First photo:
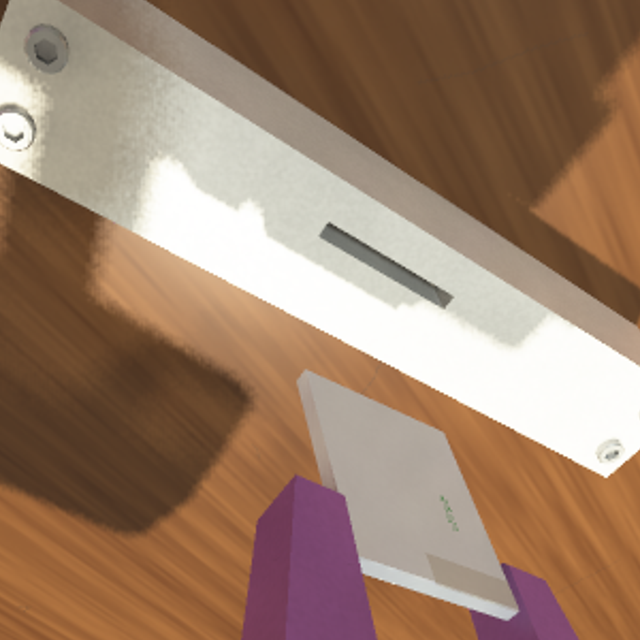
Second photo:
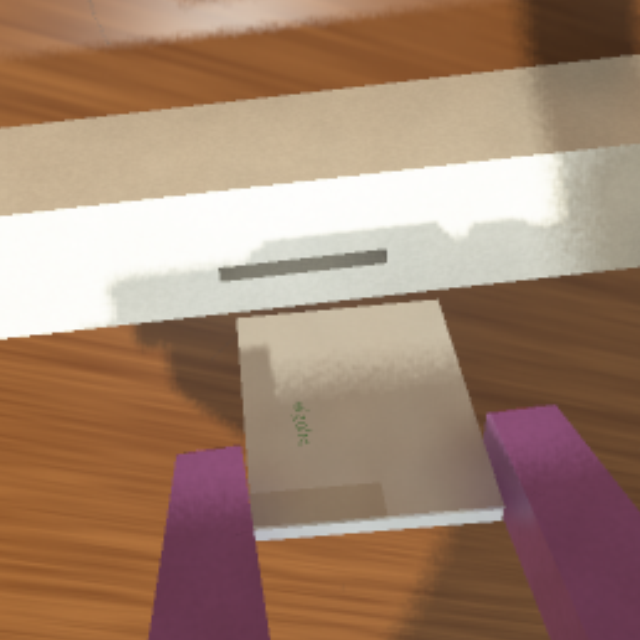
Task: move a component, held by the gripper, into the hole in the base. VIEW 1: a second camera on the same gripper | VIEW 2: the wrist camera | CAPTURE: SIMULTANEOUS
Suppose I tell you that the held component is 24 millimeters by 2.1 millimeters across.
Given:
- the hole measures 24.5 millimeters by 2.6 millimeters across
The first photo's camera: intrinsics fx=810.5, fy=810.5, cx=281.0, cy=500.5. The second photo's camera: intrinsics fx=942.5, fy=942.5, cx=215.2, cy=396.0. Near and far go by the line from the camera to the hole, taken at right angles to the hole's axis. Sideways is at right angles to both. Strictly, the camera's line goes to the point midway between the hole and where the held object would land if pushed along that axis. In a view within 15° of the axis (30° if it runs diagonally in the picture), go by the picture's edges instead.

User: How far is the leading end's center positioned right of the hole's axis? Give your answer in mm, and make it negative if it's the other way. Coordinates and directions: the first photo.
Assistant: -8.7

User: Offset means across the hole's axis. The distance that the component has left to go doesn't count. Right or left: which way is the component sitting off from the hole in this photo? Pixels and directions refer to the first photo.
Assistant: left

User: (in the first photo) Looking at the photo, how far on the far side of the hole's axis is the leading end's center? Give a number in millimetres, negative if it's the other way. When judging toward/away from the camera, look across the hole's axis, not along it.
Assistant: 4.8

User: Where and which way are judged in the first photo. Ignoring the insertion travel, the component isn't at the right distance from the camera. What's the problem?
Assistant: It's too far from the camera.

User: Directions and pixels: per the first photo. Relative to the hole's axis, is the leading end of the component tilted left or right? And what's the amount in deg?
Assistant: 1.2 degrees left

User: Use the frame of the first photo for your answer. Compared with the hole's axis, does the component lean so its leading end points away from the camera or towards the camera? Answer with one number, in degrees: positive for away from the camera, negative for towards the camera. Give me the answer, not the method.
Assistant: -1.7
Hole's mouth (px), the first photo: (389, 267)
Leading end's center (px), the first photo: (373, 406)
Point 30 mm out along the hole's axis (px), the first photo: (437, 386)
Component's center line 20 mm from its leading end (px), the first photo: (409, 512)
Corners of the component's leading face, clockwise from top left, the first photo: (305, 368), (443, 431), (433, 441), (296, 380)
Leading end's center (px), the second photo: (336, 314)
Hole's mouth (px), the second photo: (302, 265)
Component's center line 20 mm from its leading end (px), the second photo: (359, 435)
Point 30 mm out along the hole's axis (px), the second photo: (335, 410)
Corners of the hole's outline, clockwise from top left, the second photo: (218, 267), (387, 248), (386, 263), (219, 282)
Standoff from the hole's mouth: 23.6 mm
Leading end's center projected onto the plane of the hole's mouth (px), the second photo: (309, 207)
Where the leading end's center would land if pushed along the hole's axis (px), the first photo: (344, 314)

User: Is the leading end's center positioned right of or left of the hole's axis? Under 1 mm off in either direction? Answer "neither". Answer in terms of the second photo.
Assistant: Right

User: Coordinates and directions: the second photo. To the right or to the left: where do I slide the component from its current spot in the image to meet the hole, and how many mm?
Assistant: To the left, 2.8 mm
